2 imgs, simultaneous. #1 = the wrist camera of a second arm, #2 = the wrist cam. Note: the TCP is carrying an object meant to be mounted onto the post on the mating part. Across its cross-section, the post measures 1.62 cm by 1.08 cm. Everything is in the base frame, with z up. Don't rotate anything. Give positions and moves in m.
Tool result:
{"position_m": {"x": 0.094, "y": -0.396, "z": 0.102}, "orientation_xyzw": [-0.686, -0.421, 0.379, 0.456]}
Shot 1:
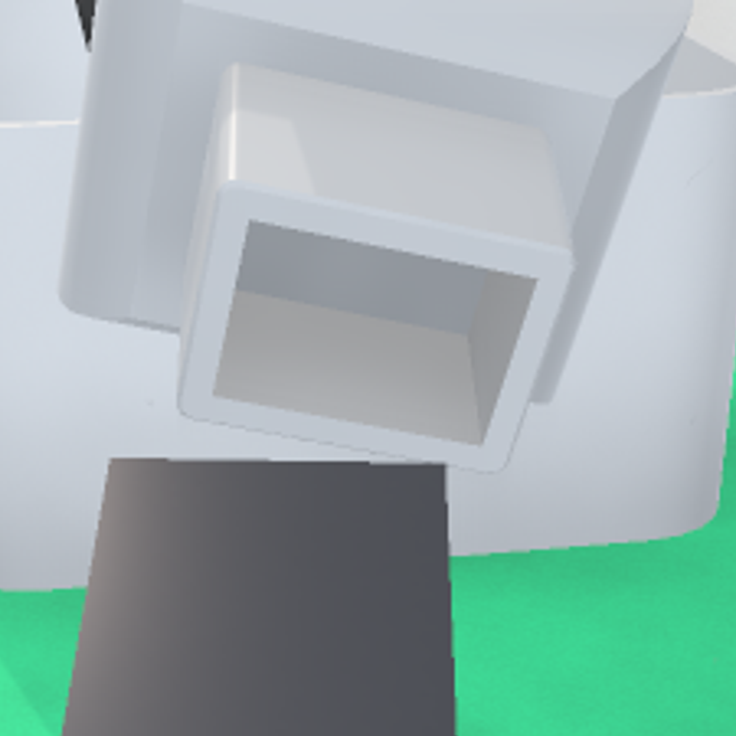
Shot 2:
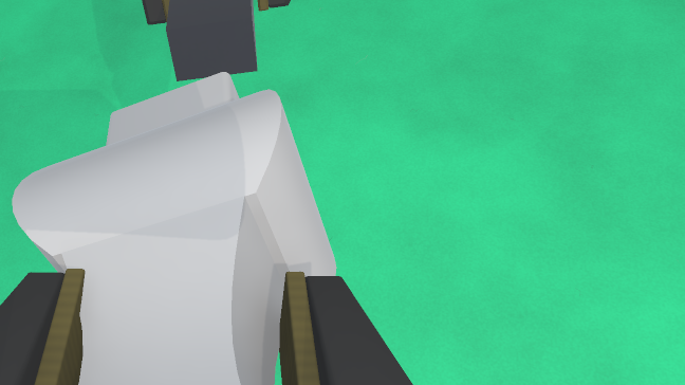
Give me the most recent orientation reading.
[-0.686, -0.421, 0.379, 0.456]

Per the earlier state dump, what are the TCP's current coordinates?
{"x": 0.094, "y": -0.396, "z": 0.102}

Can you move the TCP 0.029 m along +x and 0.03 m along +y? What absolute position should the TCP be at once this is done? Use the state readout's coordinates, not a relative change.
{"x": 0.123, "y": -0.366, "z": 0.102}
